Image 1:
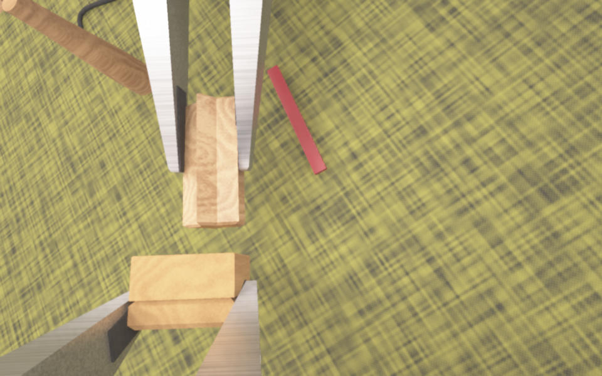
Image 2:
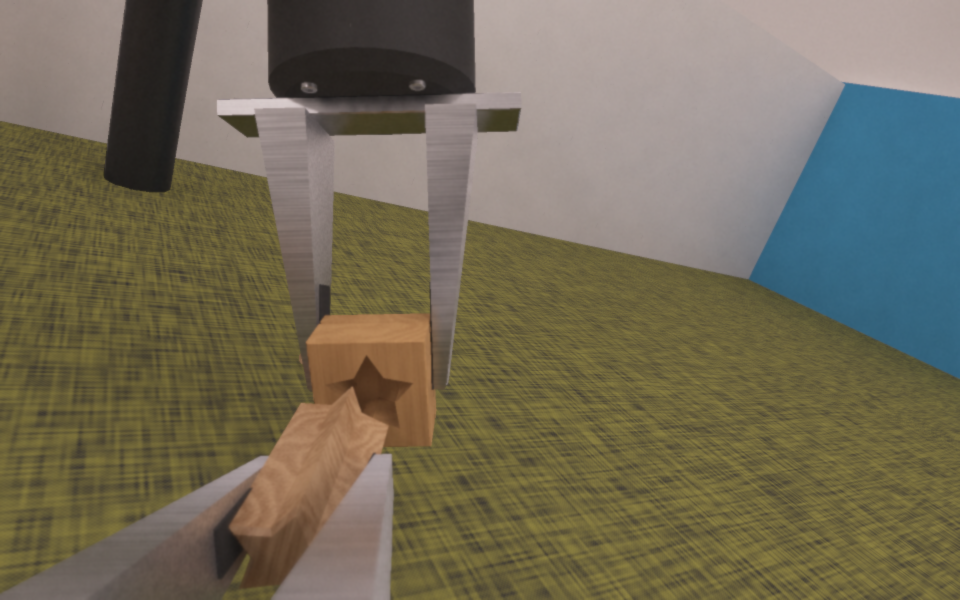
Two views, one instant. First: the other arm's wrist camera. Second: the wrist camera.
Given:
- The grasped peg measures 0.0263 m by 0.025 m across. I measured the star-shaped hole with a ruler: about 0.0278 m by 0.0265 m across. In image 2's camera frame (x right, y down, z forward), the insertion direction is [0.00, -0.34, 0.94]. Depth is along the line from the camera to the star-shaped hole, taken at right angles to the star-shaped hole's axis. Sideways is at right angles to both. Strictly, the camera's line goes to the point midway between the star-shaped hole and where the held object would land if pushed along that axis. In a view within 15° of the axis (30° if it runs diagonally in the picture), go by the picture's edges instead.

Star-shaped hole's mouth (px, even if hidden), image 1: x=198, y=255
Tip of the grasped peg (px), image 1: x=215, y=226
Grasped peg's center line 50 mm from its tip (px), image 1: x=214, y=114
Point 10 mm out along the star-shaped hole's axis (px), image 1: x=198, y=231
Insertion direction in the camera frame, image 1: [0.04, 0.98, -0.21]
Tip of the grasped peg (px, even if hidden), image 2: x=342, y=424
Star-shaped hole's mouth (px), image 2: x=370, y=396
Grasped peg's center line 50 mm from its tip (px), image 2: x=292, y=543
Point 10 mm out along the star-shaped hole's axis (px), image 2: x=364, y=413
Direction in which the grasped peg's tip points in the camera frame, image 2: [-0.01, -0.30, 0.95]
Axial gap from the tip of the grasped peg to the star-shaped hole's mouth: 11.9 mm
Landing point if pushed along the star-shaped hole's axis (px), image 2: x=351, y=404
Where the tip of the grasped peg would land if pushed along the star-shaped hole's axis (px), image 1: x=215, y=255

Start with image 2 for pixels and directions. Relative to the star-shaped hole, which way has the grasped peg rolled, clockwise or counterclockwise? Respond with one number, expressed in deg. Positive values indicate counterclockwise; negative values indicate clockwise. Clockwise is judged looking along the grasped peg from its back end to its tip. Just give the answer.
-18.2

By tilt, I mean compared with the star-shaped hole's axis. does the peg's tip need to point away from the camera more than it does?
no

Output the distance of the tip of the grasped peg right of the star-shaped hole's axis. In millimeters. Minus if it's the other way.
-4.7

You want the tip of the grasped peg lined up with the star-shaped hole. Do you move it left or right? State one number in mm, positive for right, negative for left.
4.7

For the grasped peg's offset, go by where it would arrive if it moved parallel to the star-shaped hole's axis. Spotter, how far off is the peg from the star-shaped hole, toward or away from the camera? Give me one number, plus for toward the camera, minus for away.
-5.0 mm

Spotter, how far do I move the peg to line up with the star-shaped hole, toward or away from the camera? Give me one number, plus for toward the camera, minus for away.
+5.0 mm

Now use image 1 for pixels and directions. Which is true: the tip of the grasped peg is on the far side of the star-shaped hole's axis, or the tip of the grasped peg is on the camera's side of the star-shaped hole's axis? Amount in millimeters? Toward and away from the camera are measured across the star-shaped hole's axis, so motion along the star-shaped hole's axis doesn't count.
Far side, 1.0 mm

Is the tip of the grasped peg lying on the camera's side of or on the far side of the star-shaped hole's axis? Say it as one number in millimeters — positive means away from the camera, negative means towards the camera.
1.0
